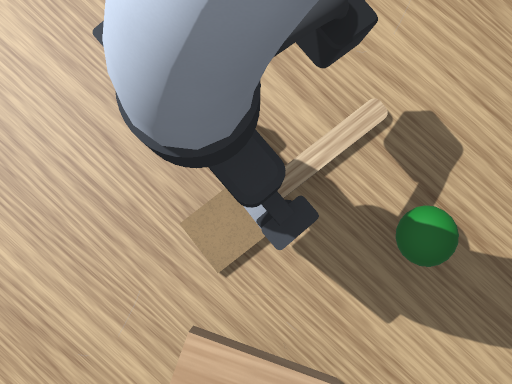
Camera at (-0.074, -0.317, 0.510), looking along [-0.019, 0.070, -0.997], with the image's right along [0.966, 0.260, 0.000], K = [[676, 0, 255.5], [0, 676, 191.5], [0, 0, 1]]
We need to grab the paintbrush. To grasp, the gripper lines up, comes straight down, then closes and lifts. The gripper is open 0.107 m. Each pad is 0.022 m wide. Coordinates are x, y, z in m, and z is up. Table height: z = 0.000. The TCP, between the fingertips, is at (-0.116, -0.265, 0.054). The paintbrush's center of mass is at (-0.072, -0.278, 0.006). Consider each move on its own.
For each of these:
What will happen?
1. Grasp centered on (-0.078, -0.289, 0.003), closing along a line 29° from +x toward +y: A finger hits the paintbrush on the way in.
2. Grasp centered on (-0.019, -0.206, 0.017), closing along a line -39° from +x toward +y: The fingers miss it, and close on air.
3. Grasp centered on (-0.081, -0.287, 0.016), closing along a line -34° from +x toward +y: The fingers miss it, and close on air.
